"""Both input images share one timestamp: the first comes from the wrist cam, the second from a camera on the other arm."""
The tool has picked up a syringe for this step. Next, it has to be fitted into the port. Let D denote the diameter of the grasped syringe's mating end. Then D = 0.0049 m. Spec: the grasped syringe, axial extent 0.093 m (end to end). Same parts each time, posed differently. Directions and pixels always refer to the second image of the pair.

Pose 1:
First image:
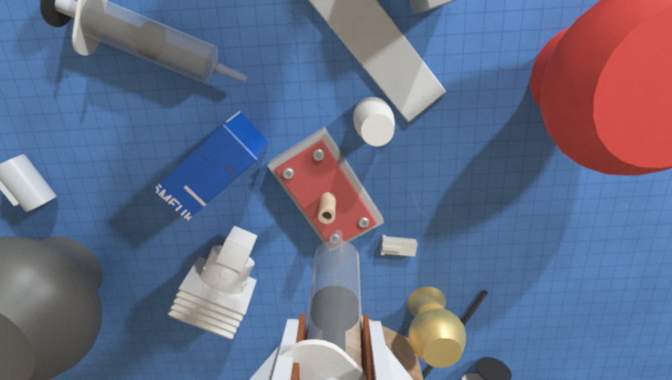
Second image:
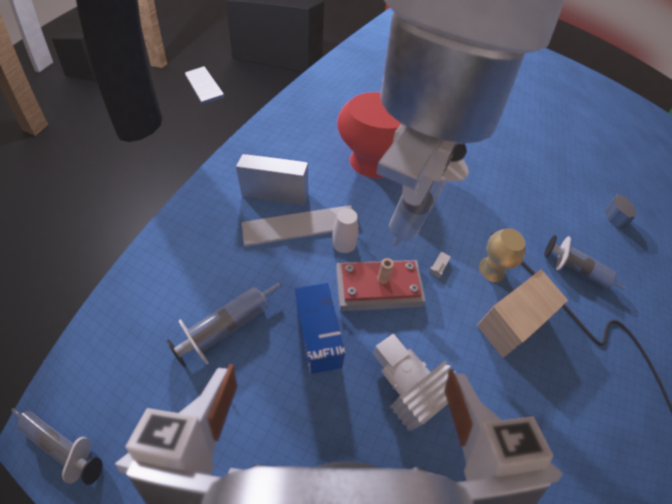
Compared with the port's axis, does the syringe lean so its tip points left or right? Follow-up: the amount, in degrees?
left, 6°

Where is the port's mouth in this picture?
(387, 263)

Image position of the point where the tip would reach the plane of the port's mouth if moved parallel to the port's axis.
(391, 257)

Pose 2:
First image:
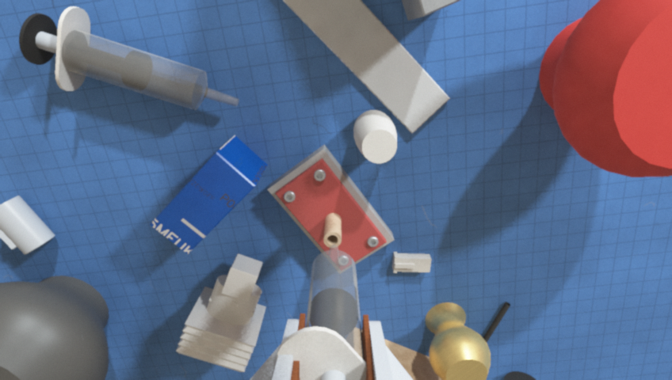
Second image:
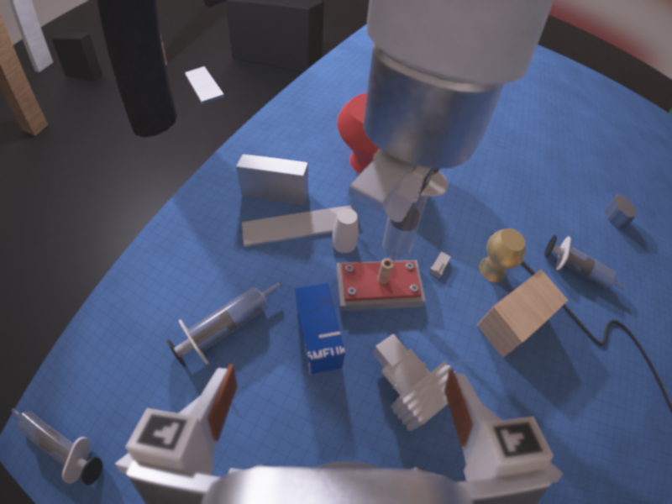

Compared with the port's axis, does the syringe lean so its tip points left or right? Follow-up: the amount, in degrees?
right, 1°

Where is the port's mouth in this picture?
(387, 263)

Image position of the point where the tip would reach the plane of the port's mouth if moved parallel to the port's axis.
(391, 264)

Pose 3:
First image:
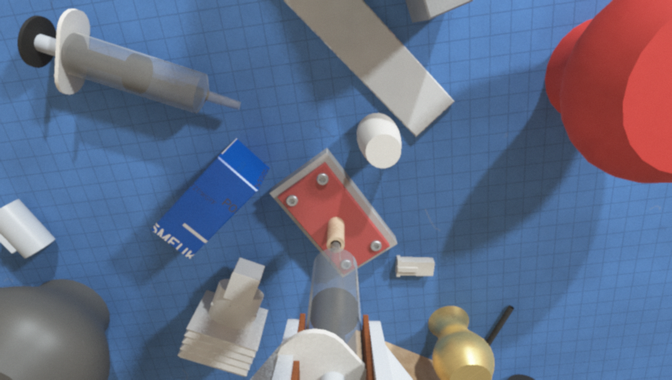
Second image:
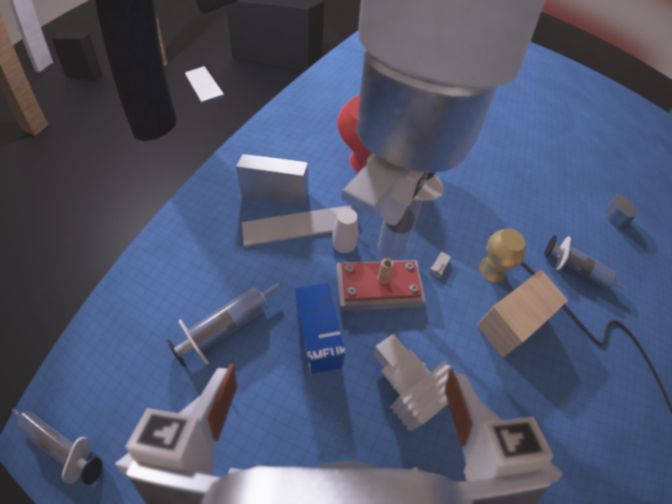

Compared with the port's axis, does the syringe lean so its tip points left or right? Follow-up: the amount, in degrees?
0°

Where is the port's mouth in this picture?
(387, 263)

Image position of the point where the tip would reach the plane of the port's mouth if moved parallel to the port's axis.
(387, 263)

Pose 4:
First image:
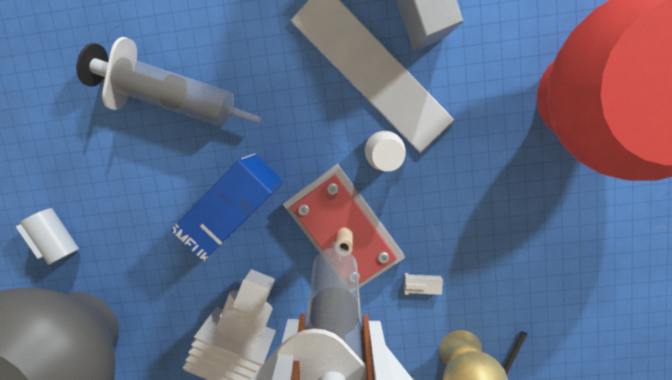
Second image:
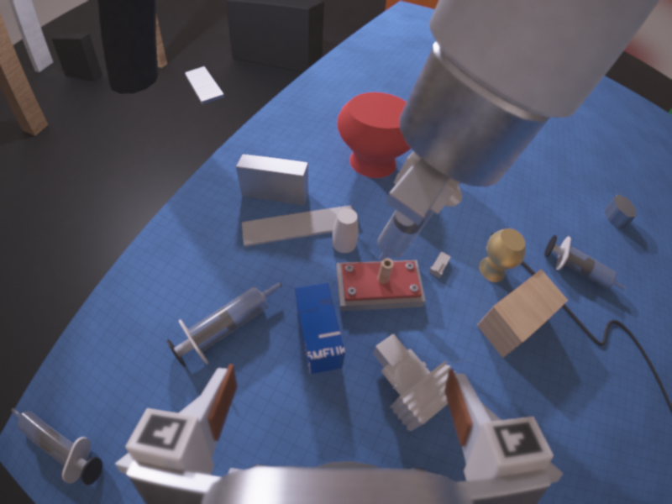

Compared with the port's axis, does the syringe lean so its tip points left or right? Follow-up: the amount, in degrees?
left, 11°

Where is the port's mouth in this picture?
(387, 263)

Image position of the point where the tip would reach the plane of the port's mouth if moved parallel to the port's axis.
(380, 264)
